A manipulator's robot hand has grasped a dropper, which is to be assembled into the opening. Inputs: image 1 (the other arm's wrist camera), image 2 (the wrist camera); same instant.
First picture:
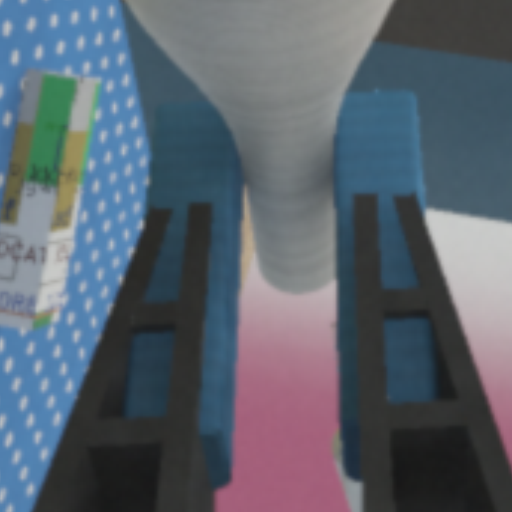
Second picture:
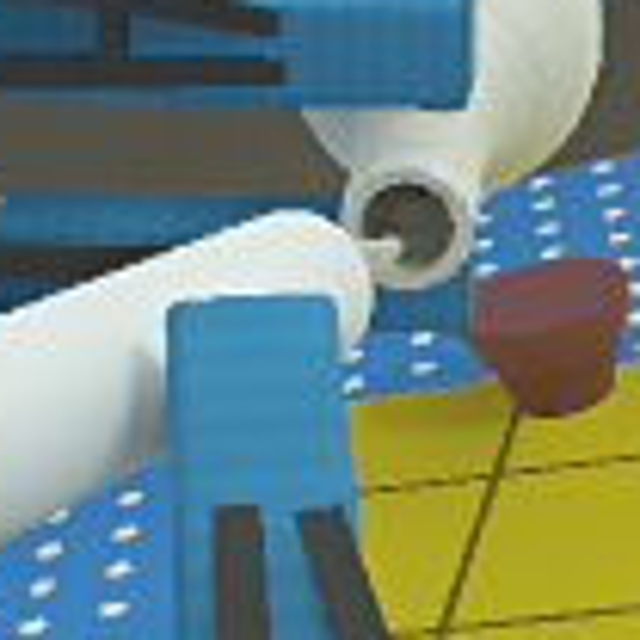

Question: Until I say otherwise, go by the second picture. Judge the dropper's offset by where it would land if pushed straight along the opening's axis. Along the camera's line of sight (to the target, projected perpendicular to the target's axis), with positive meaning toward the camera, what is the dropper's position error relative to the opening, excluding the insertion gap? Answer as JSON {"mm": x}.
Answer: {"mm": 3}
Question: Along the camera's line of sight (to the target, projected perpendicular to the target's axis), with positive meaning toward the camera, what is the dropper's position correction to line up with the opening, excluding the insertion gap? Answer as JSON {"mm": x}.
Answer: {"mm": -3}
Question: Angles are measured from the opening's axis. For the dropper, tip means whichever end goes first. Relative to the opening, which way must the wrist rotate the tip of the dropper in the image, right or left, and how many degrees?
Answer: Left, 16 degrees
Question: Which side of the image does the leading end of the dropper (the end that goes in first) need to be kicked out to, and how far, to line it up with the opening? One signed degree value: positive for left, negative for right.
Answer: 16°
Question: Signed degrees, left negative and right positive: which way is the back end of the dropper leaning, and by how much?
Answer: -16°
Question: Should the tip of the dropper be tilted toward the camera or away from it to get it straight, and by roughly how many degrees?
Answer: Toward the camera, 7°
